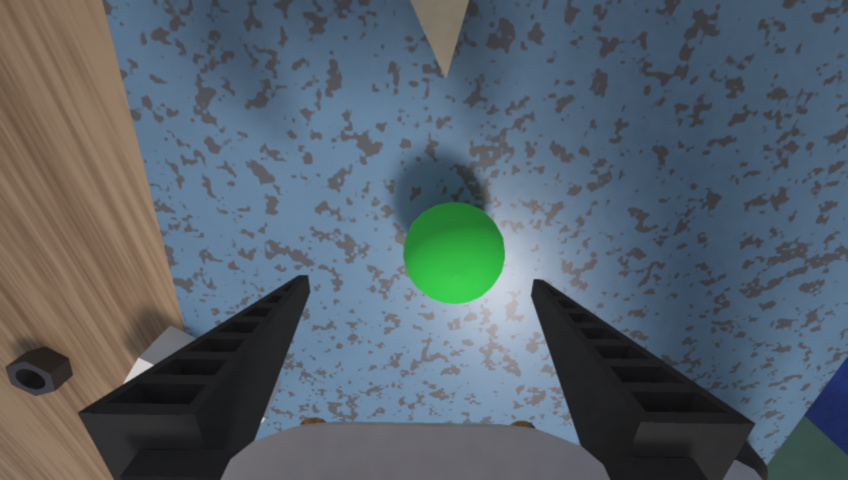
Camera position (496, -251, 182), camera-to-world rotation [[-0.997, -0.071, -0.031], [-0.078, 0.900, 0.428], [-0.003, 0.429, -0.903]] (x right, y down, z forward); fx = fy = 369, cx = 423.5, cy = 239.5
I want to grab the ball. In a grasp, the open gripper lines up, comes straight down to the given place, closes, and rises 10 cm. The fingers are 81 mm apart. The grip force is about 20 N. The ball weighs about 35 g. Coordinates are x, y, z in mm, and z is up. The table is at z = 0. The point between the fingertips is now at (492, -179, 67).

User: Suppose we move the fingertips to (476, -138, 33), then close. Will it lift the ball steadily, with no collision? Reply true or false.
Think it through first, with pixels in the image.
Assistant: Open fingertips: (366, 317) and (529, 320)
Their height above the table: 33 mm
Way in: clear.
Between the pads: nothing. They close 6 mm to the side of it.
Answer: false
